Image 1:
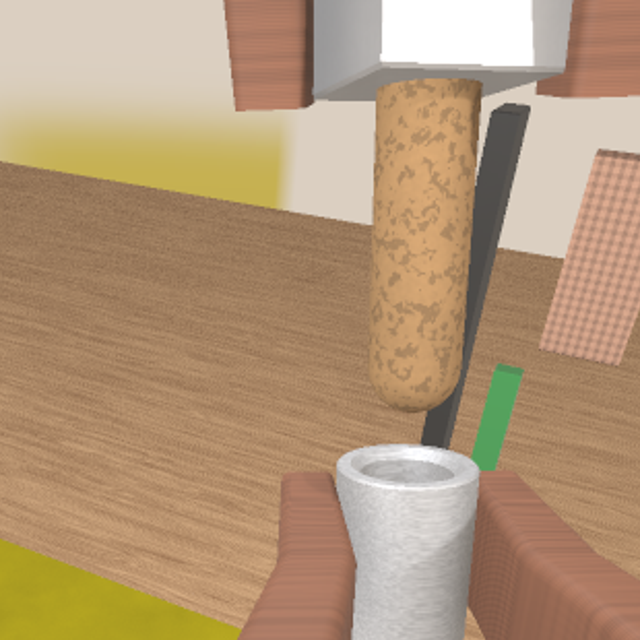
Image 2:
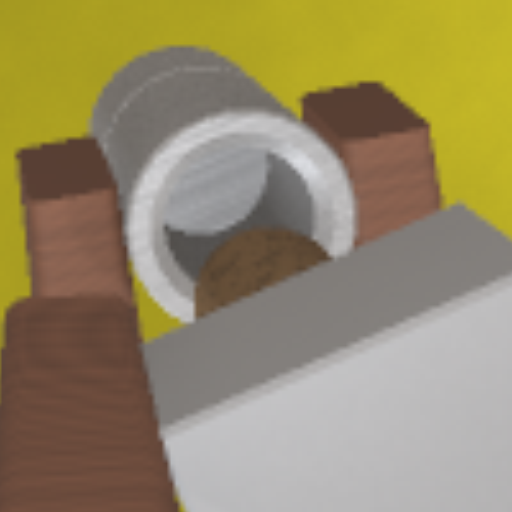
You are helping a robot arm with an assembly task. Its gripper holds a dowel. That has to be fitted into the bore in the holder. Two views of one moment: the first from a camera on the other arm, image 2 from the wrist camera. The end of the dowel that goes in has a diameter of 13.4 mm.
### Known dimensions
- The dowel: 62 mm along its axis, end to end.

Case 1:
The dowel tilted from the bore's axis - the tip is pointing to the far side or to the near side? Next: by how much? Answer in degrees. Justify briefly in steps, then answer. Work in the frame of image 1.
If it were straight, the dowel would be seen about 76° from end-on
It's seen about 76° from end-on
Its tail end leans 76 - 76 = 0°
So: 0 degrees
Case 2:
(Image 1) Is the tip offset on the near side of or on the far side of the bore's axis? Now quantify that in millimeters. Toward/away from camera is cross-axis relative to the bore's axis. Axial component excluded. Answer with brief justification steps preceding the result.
Image 1: tip at (411, 410), bore at (407, 463)
Image 2: tip at (257, 285), bore at (242, 224)
Let g be the gap along the axis, d the offset away from image 1's camera, and s the offset to the right in image 1
s ≈ 0.2 mm
In image 1 it looks 8.0 mm out along the axis: 0.95 g + 0.31 d = 8.0
In image 2 it looks 5.3 mm out along the axis: 0.26 g - 0.75 d + 0.61 s = 5.3
Solving: g = 9.6 mm, d = -3.6 mm
So: near side, 3.6 mm
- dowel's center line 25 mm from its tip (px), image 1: (420, 234)
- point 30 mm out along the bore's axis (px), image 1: (418, 266)
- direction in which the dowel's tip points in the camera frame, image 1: [0.02, 0.94, 0.34]
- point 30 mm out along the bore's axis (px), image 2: (300, 304)
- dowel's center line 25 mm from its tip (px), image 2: (308, 360)
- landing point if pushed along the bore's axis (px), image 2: (241, 260)
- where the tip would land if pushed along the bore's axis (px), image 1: (408, 471)
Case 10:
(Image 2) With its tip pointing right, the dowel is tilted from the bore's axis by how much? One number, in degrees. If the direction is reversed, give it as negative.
0
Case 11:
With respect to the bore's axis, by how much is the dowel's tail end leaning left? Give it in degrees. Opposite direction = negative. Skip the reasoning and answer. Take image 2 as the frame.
0
